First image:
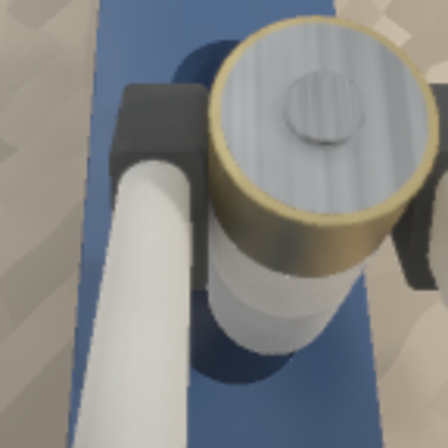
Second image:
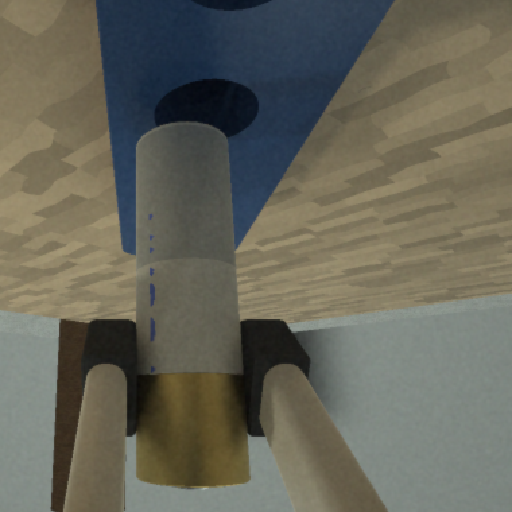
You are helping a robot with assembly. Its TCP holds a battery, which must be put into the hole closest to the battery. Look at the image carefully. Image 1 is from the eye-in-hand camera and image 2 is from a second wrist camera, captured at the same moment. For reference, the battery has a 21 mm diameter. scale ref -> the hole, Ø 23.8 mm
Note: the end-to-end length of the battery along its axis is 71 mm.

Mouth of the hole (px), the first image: (236, 308)
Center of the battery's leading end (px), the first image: (271, 286)
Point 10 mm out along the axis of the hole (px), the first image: (238, 295)
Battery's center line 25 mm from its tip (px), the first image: (283, 245)
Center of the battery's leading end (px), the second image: (181, 147)
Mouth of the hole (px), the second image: (205, 114)
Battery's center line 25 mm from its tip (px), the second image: (185, 250)
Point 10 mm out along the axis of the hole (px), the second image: (207, 152)
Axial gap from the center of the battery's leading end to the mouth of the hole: 0.73 cm
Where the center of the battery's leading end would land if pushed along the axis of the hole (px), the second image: (180, 119)
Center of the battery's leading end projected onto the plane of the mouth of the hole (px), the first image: (268, 295)
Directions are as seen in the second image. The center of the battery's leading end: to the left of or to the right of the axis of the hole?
Left
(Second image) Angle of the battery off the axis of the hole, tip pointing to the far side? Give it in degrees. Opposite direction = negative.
0
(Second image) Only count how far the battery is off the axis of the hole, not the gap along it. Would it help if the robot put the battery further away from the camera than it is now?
No
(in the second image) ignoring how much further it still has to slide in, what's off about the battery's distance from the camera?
it's too far
